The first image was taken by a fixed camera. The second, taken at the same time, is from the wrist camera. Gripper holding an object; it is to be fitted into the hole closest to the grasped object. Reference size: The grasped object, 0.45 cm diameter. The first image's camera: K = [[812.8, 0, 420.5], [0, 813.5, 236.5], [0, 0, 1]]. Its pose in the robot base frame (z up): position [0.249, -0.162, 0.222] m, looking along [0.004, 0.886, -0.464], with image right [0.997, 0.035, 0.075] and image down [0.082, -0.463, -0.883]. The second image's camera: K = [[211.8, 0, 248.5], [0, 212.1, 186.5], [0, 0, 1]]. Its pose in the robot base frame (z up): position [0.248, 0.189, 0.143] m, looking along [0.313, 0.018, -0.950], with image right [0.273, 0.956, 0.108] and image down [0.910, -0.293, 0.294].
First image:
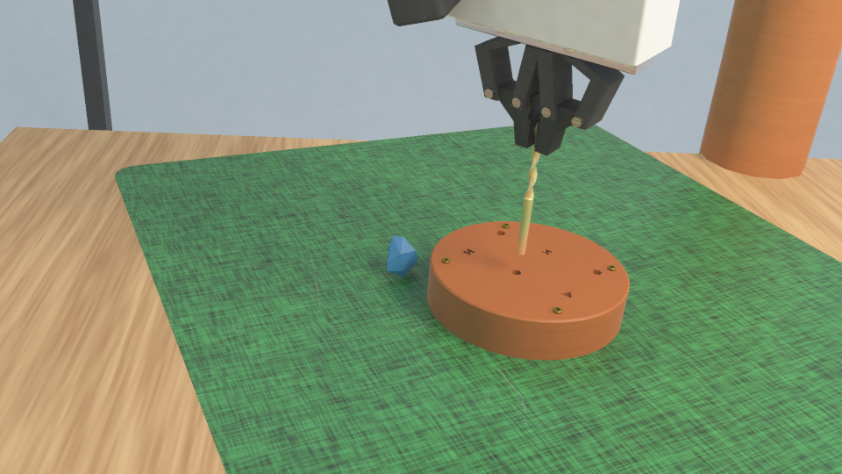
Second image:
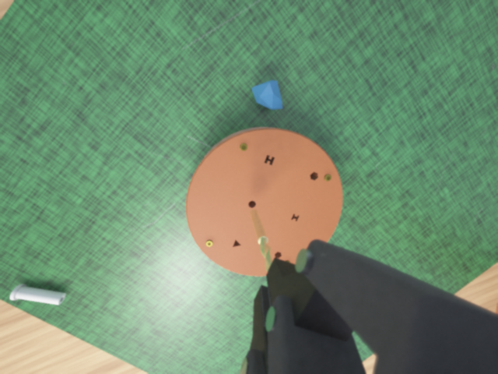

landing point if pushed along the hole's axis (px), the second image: (251, 205)
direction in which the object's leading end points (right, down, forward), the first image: [-0.08, 0.88, 0.46]
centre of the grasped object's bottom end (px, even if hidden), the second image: (253, 212)
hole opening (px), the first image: (516, 272)
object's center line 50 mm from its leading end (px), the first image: (534, 158)
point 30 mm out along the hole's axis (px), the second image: (259, 227)
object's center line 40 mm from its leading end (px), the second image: (267, 254)
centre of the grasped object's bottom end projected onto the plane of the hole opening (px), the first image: (517, 272)
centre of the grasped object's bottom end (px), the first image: (520, 253)
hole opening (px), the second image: (252, 204)
